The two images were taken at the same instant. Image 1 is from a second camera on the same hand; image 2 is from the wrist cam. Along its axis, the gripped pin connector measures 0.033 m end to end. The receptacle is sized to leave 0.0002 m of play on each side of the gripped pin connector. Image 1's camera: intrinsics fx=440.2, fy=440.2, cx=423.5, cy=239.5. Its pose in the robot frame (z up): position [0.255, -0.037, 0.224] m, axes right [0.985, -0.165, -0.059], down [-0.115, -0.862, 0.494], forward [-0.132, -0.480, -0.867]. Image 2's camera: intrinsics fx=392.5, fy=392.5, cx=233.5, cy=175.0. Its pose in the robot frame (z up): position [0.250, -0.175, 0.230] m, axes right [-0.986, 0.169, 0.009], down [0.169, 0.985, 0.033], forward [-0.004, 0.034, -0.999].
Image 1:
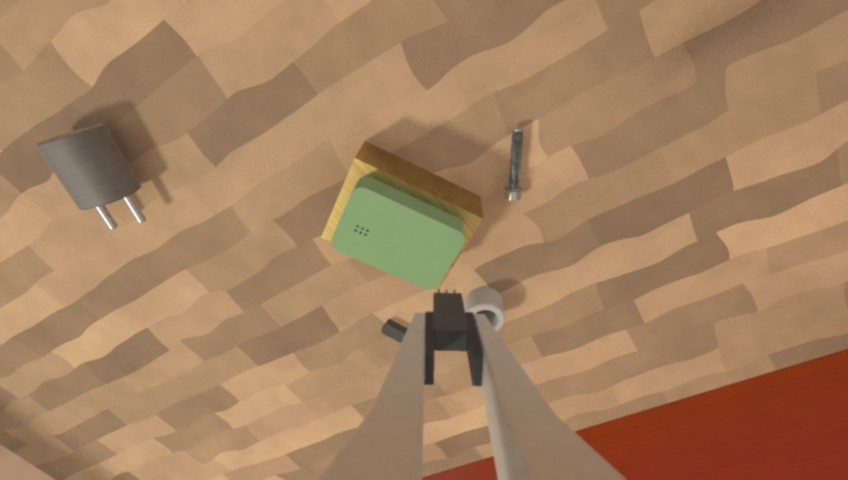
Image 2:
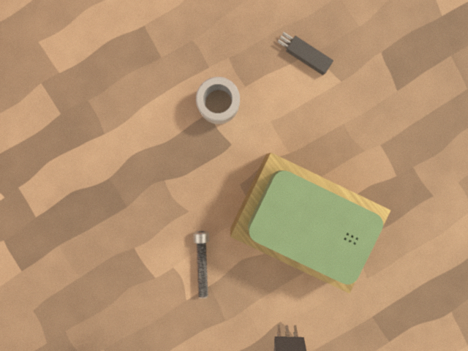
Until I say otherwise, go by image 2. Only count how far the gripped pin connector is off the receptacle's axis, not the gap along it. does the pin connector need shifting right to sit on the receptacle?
yes
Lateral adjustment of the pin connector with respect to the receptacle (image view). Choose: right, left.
Right
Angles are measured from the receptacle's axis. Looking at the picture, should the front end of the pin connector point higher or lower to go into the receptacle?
lower
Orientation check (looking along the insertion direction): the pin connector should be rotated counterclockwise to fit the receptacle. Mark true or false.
False
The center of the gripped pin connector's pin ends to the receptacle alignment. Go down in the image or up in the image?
Up
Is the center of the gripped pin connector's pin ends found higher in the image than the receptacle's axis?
No
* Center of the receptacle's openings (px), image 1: [361, 230]
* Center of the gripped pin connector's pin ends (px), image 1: [446, 294]
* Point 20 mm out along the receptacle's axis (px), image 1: [353, 252]
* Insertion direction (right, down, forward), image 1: [0.06, -0.49, 0.87]
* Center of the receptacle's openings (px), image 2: [351, 238]
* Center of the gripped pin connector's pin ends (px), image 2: [286, 329]
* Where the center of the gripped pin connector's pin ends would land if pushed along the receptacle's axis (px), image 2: [266, 269]
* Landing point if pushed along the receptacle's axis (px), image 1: [448, 204]
